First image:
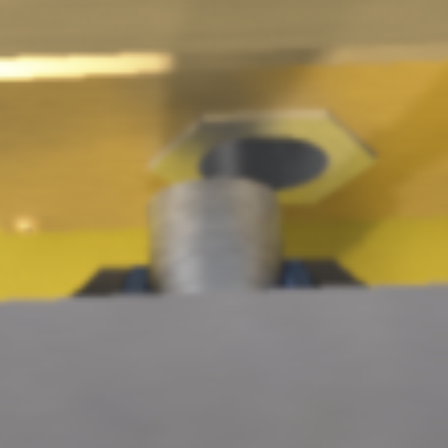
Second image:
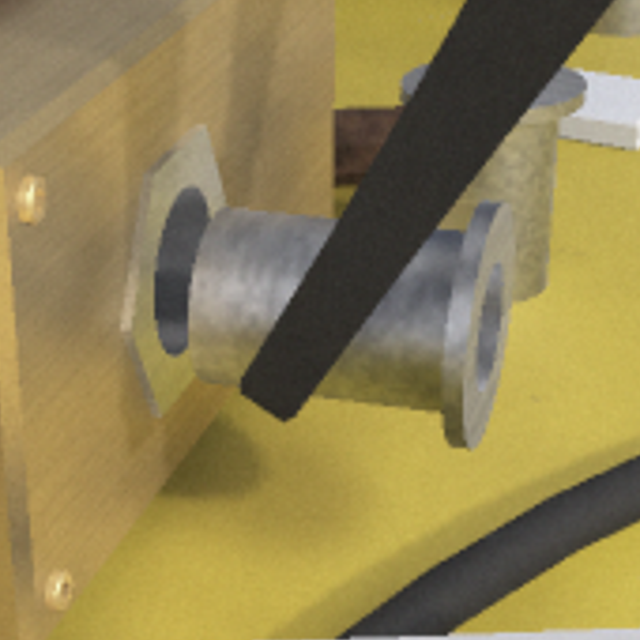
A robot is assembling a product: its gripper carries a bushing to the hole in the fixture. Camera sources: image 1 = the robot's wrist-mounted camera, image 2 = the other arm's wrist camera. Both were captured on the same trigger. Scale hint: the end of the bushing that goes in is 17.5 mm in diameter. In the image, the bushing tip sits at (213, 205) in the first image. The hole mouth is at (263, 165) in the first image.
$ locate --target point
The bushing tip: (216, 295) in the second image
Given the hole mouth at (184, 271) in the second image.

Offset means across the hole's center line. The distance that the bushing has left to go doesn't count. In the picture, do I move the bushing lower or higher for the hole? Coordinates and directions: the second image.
Move it higher in the picture.

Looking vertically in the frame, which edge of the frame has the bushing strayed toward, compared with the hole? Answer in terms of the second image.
The bottom edge

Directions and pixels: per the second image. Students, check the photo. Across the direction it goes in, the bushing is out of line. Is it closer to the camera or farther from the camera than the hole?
Closer
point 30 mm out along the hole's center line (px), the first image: (275, 382)
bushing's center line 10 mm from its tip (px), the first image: (217, 276)
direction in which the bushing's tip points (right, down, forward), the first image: [-0.05, -0.92, 0.38]
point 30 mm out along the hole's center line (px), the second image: (468, 303)
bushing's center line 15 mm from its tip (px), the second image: (362, 312)
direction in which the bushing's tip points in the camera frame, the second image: [-0.93, -0.15, 0.33]
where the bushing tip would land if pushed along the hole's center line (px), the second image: (160, 289)
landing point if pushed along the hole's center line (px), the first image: (211, 165)

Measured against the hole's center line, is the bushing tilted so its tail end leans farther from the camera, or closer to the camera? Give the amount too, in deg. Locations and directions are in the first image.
0 degrees
